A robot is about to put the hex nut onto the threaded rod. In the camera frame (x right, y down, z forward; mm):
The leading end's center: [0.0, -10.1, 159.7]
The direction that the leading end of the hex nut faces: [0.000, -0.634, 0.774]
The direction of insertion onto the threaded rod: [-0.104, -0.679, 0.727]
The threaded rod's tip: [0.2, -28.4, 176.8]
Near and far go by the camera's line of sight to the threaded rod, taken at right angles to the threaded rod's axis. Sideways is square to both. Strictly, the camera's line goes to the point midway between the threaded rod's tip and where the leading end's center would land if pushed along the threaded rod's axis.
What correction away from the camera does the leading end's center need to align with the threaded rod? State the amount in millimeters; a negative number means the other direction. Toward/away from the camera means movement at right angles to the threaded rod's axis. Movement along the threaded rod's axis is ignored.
-1.3

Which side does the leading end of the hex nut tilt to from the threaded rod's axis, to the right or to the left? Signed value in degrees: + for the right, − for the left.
5

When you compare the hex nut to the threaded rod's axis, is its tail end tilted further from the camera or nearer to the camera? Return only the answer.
Nearer

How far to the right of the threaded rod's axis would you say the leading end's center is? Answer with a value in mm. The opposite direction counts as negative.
-3.0
